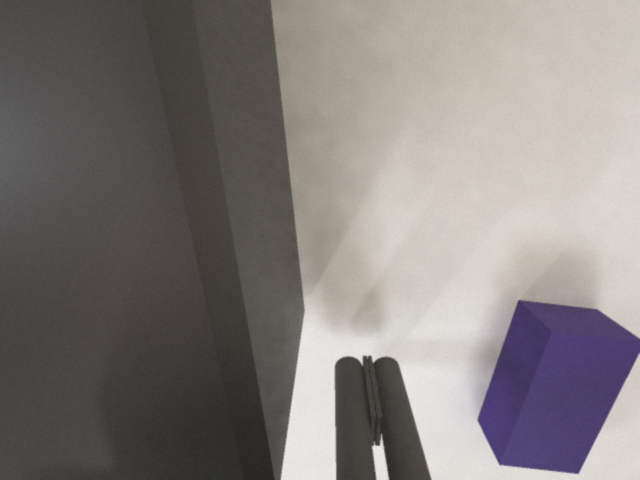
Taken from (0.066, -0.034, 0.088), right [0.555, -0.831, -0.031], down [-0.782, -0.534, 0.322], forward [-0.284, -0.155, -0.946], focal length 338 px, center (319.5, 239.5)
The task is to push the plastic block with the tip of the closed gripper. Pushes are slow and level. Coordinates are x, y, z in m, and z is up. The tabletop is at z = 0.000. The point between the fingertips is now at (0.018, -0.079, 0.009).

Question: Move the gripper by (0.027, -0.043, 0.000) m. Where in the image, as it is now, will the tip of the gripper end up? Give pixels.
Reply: (547, 375)

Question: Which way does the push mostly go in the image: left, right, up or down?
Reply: right

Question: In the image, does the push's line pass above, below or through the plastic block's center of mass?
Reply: Above it

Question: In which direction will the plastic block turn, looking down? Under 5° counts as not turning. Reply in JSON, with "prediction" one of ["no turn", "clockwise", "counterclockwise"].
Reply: {"prediction": "clockwise"}
